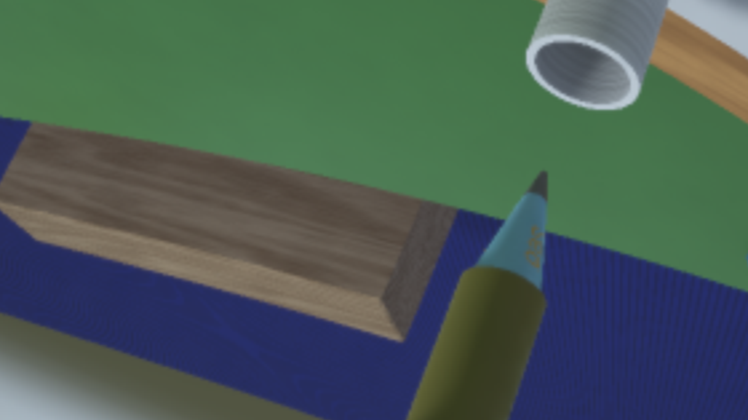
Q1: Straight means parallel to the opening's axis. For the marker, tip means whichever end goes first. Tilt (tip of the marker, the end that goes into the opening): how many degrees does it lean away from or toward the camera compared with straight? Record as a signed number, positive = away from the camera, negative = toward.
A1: 8°

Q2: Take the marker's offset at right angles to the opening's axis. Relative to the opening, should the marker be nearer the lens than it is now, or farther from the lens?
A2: Nearer
